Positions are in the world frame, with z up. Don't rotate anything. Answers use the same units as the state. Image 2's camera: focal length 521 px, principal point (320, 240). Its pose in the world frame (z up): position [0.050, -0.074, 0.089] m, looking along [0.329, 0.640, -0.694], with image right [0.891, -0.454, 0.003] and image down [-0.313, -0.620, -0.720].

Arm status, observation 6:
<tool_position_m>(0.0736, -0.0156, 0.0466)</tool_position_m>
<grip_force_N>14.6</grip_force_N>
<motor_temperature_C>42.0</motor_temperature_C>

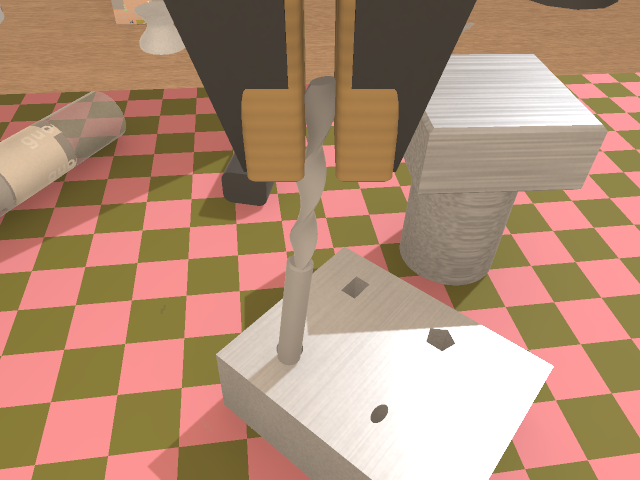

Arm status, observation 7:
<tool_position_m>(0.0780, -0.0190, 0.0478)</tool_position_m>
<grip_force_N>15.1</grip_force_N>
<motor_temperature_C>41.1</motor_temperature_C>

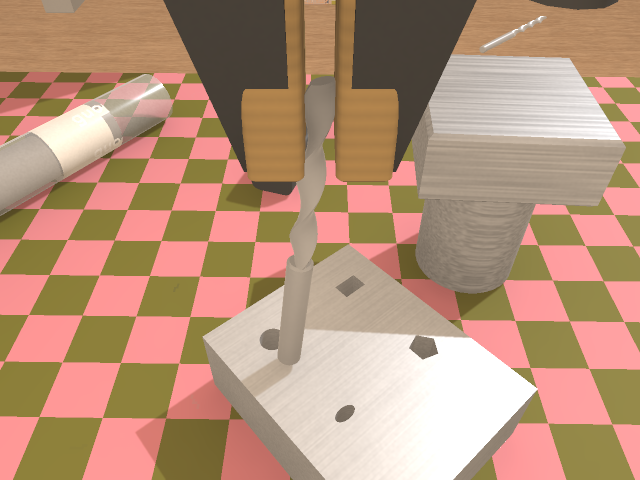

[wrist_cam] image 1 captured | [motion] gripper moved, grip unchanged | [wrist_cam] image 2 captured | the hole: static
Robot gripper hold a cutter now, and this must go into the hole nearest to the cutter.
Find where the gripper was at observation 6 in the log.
(0.0736, -0.0156, 0.0466)
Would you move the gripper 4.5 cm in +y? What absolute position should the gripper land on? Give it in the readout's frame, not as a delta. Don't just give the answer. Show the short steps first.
Now at (0.0780, -0.0190, 0.0478)
Move by (0.0000, 0.0450, 0.0000)
x: 0.0780 + 0.0000 = 0.0780
y: -0.0190 + 0.0450 = 0.0260
z: 0.0478 + 0.0000 = 0.0478
Final answer: (0.0780, 0.0260, 0.0478)
